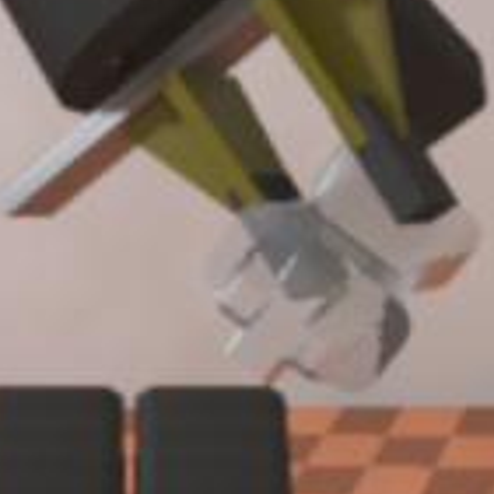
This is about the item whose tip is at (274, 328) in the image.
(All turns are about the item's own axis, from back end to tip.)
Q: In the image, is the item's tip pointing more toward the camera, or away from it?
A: toward

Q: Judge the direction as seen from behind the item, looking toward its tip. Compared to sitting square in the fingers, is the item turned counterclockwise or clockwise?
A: clockwise

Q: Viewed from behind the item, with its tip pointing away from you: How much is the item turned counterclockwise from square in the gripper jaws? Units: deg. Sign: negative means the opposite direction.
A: -17

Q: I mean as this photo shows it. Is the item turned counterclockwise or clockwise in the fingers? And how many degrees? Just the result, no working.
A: 17° counterclockwise

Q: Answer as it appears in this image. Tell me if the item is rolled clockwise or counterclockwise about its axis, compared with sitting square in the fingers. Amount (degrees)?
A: 17° counterclockwise
